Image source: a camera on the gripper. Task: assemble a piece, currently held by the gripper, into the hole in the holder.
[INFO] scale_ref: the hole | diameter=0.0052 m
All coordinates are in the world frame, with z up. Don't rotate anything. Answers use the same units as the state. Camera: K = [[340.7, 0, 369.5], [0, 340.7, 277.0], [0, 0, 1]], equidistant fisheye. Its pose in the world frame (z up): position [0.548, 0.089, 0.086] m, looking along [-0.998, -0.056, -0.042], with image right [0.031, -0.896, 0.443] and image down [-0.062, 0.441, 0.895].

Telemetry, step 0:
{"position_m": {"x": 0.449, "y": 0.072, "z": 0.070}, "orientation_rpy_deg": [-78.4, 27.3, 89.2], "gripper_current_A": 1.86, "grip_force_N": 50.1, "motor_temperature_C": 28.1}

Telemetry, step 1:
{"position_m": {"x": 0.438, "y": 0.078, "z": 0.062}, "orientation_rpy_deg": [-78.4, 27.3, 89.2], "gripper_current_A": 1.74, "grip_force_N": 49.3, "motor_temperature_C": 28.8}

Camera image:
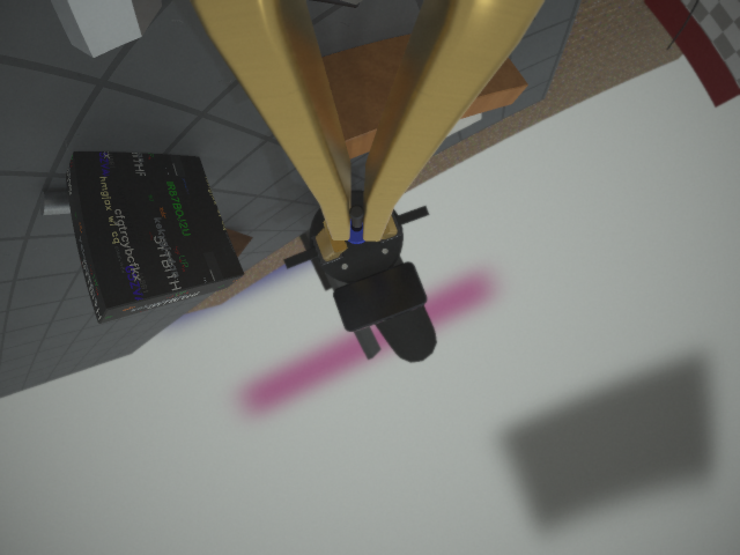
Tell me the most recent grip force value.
49.3 N
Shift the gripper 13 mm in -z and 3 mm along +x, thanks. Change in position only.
{"x": 0.003, "y": 0.000, "z": -0.013}
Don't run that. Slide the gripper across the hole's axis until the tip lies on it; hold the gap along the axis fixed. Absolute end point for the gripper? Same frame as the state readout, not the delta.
{"x": 0.438, "y": 0.078, "z": 0.062}
